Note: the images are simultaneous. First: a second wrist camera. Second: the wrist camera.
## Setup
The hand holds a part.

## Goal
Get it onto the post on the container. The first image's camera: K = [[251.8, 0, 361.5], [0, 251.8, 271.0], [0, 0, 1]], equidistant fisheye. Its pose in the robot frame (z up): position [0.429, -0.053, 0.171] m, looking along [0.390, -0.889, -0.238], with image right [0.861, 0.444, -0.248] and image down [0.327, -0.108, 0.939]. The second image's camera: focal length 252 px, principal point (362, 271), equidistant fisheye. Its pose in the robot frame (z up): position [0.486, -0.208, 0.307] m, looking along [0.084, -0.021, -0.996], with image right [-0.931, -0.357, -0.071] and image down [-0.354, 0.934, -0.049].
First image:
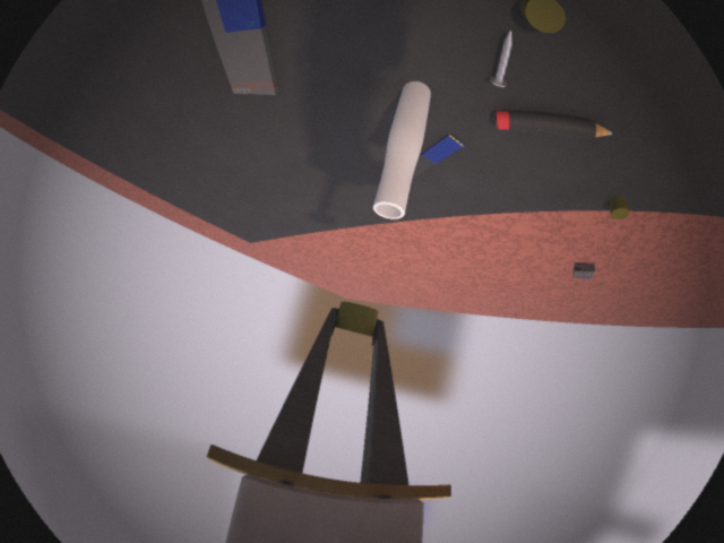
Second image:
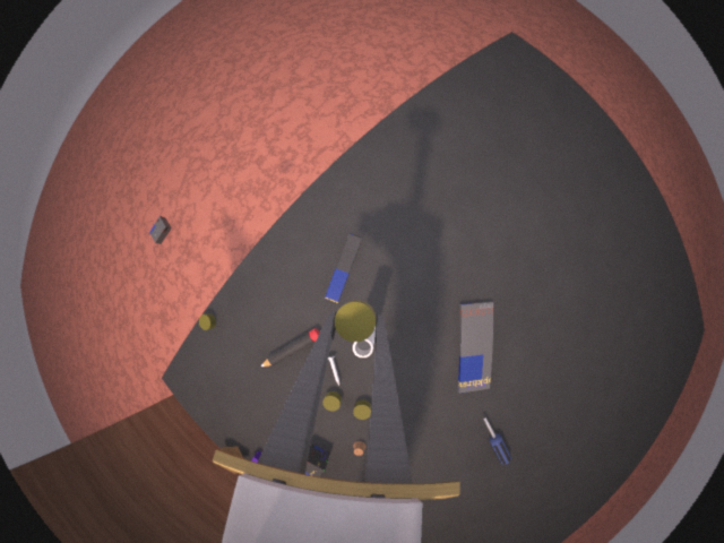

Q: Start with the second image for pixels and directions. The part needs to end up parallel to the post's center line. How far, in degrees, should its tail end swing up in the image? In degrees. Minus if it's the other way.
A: 0
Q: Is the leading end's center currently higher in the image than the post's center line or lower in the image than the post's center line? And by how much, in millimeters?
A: higher, 30.8 mm
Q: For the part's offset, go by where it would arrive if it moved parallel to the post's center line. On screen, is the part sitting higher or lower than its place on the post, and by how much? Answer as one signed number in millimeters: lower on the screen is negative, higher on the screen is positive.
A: +30.8 mm
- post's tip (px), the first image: (388, 211)
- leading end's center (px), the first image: (359, 306)
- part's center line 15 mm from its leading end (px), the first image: (353, 331)
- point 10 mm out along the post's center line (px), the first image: (384, 228)
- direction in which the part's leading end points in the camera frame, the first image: [0.25, -0.94, 0.24]
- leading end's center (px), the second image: (357, 318)
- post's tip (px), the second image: (362, 348)
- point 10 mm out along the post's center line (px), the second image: (362, 351)
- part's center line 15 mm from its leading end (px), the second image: (355, 322)
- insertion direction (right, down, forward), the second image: [0.07, 0.05, 1.00]
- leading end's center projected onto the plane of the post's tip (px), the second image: (362, 310)
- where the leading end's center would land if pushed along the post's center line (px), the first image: (378, 233)
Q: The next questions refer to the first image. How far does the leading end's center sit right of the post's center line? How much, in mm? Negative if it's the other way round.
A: -2.4
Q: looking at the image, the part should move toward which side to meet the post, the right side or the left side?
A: the right side
